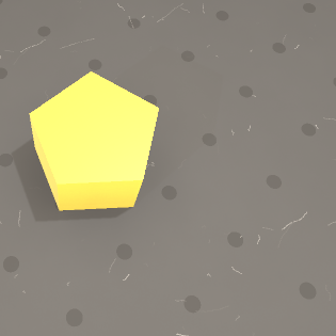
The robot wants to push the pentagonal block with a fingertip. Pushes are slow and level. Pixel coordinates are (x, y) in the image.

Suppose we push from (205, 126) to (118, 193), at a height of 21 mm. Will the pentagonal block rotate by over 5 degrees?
Yes.
